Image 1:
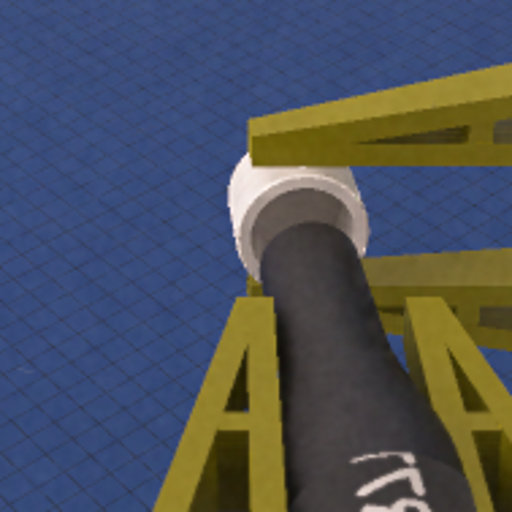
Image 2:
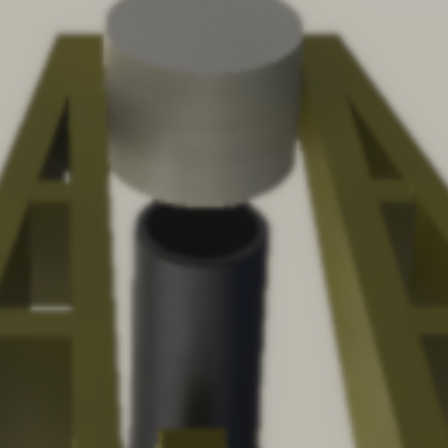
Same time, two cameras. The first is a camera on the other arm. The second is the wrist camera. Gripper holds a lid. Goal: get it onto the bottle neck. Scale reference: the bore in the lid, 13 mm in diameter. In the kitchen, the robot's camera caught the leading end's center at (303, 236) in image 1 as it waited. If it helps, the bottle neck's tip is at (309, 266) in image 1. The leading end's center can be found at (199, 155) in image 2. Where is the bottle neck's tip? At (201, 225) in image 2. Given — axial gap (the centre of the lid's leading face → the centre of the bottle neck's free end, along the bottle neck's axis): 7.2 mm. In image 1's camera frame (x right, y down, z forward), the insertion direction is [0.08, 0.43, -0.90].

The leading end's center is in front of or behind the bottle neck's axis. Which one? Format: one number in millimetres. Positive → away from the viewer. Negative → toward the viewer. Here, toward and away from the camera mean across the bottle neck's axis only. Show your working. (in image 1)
Image 1: leading end at (303, 236), bottle neck at (309, 266)
Image 2: leading end at (199, 155), bottle neck at (201, 225)
Let g be the gap along the axis, d the offset away from image 1's camera, and s the offset to the right in image 1
s ≈ 0.2 mm
In image 1 it looks 3.7 mm out along the axis: 0.47 g - 0.88 d = 3.7
In image 2 it looks 5.9 mm out along the axis: 0.83 g - 0.1 d - 0.55 s = 5.9
Solving: g = 7.2 mm, d = -0.4 mm
Answer: -0.4
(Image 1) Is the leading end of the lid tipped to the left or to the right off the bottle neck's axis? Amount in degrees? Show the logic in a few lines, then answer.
Leading end at (303, 236)
10 mm back along its center line: (293, 202)
If it were straight, that would be at (293, 202)
The difference has a component of 0.0 px to the right
At about 7.82 px/mm, that's 0.0 / 7.82 = 0.0 mm
Its back end leans asin(0.0 / 10) = 0° that way
Answer: 0°
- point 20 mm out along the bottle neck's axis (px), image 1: (290, 196)
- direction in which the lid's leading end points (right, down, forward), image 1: [0.08, 0.43, -0.90]
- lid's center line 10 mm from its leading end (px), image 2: (203, 52)
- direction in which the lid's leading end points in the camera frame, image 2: [-0.01, 0.90, 0.43]
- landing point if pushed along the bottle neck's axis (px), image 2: (197, 226)
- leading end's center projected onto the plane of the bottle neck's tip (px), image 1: (310, 263)
